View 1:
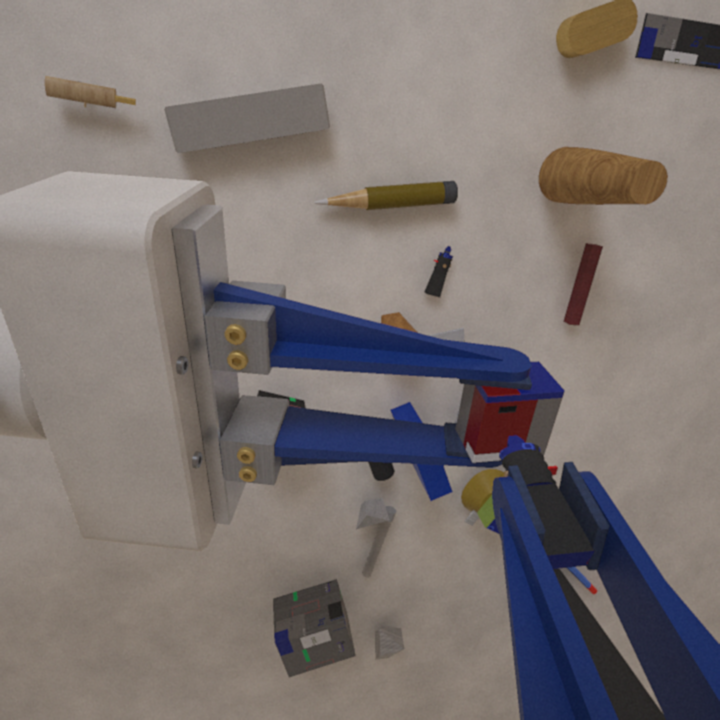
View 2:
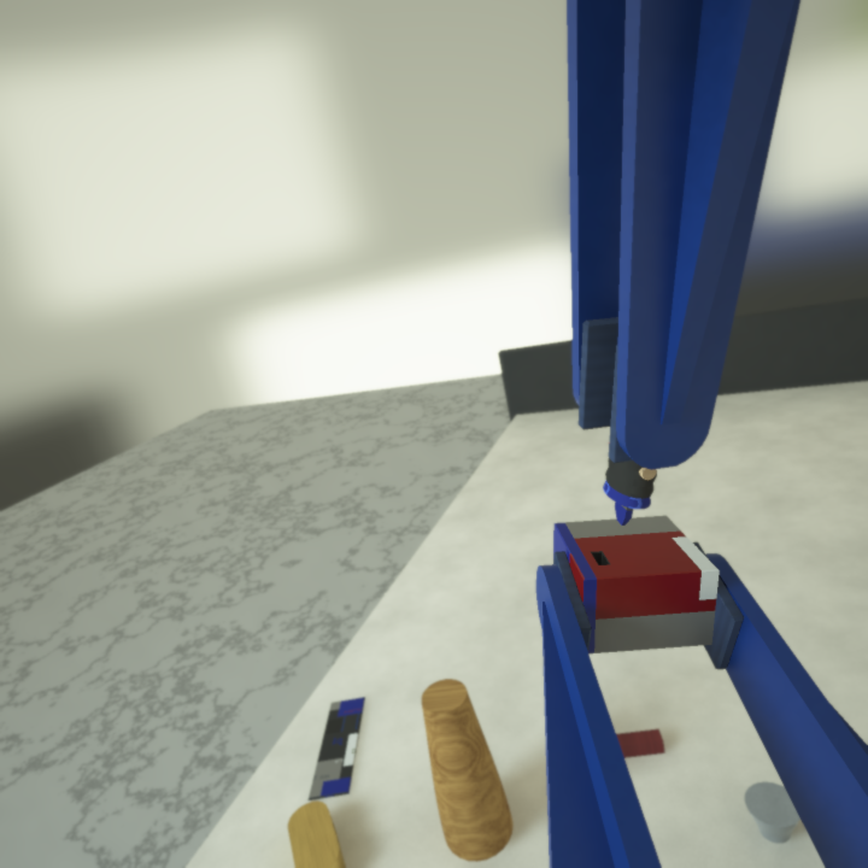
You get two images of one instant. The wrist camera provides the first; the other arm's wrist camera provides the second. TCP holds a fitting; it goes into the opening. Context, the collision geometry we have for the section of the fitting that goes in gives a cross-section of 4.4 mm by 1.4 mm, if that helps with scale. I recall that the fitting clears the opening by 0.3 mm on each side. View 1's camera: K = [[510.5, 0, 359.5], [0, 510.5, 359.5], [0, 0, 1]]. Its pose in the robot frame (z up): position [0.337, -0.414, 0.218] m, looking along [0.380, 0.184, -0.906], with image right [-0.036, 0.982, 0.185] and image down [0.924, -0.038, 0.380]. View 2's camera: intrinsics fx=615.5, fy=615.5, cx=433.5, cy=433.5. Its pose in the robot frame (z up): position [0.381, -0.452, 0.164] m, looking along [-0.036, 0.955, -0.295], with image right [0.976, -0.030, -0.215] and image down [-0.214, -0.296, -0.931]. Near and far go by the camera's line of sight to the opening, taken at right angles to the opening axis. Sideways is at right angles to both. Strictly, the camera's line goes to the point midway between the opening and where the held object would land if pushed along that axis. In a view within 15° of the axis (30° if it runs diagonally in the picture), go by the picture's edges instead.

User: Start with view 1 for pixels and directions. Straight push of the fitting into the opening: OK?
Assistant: No. Tilt the fitting's back end 8° to the right and 2° toward the viewer, pivoting on its tip. Turn it 7° clockwise, as seen from its back end. Shift the fitting 3.0 mm to the right and 1.7 mm toward the viewer. Then guide it straight in.
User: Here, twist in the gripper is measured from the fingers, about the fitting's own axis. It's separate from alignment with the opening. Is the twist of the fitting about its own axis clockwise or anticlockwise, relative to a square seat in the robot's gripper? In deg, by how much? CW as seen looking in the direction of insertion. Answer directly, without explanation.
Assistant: 1° clockwise
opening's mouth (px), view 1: (507, 409)
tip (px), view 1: (512, 436)
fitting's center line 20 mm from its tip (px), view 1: (538, 497)
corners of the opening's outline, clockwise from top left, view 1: (500, 407), (516, 406), (515, 411), (498, 412)
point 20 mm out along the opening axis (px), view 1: (540, 458)
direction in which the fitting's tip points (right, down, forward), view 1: [-0.08, -0.62, 0.78]
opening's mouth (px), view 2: (600, 558)
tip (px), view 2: (620, 522)
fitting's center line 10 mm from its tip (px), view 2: (630, 473)
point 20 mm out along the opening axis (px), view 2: (603, 459)
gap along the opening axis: 7.9 mm
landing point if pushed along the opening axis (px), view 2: (619, 560)
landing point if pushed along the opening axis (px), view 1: (501, 418)
